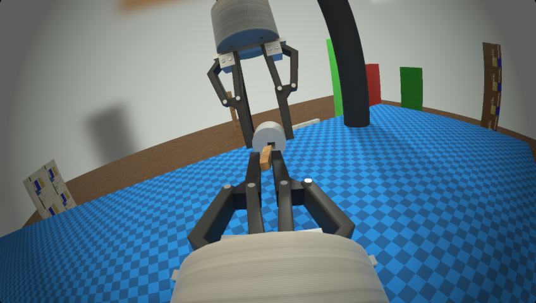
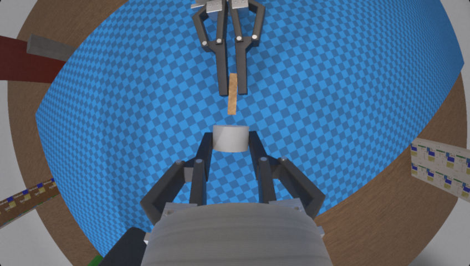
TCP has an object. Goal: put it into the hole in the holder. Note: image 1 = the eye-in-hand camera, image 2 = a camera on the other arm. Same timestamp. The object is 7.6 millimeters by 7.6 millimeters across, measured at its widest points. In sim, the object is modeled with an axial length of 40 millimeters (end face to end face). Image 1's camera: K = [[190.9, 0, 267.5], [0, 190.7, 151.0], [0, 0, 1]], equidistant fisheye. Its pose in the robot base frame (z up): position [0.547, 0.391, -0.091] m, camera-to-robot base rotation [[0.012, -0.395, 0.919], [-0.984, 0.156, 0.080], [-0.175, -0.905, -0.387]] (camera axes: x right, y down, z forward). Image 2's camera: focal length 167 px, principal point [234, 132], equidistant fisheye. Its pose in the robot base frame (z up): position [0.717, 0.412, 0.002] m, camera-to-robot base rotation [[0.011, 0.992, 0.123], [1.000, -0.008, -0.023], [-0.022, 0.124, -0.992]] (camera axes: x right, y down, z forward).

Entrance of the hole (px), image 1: [271, 145]
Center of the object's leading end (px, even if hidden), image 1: [268, 149]
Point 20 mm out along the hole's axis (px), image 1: [270, 154]
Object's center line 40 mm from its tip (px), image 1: [264, 166]
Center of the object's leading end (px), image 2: [231, 114]
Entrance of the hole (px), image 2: [229, 125]
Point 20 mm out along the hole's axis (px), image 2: [229, 105]
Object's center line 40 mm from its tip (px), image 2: [233, 74]
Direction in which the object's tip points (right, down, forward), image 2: [-0.05, 0.98, 0.19]
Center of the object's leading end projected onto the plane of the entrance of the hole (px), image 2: [231, 125]
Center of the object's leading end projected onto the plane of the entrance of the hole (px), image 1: [269, 144]
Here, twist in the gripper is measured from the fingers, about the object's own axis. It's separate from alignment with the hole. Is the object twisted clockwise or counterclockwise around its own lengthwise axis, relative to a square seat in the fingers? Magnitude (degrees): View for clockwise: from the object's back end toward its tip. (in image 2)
Hard to tell from this view: probably between 4 degrees clockwise and 31 degrees counterclockwise. A closer look or another angle would help.
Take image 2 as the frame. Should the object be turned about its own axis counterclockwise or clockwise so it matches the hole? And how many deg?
Can't tell exactly from this view: probably between 18 degrees clockwise and 16 degrees counterclockwise. A closer look or another angle would help.
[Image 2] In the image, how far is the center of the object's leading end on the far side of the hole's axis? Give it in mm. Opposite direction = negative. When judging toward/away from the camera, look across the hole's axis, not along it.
-1.5
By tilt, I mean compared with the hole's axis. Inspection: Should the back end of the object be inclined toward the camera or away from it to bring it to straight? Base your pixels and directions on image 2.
The back end should be inclined 6° away from the camera.
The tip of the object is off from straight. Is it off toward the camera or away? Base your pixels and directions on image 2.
away
